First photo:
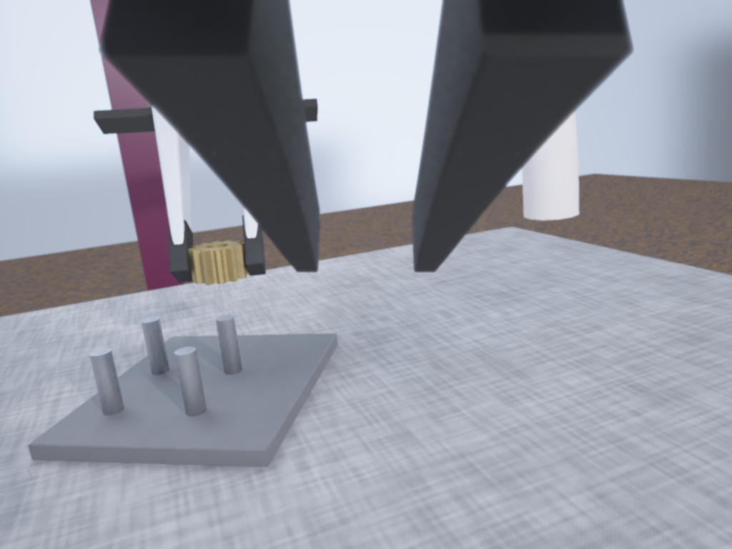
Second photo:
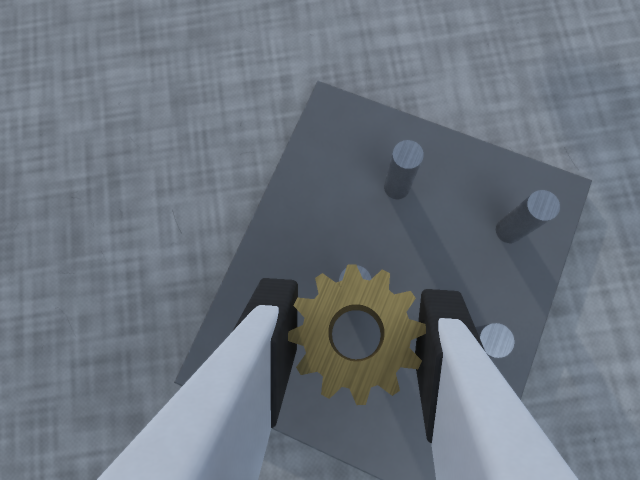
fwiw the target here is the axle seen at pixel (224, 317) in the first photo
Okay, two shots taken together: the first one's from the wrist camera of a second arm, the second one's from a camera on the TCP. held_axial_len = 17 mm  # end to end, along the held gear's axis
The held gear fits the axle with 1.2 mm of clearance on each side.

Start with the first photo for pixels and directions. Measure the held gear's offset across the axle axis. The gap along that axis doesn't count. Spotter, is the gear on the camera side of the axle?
No
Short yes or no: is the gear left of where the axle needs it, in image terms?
No
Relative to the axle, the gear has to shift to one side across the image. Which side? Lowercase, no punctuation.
left
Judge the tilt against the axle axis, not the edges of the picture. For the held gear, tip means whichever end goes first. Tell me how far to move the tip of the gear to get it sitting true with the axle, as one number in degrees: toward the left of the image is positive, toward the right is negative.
-2°
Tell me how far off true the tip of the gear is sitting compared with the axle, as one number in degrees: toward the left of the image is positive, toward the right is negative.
2°
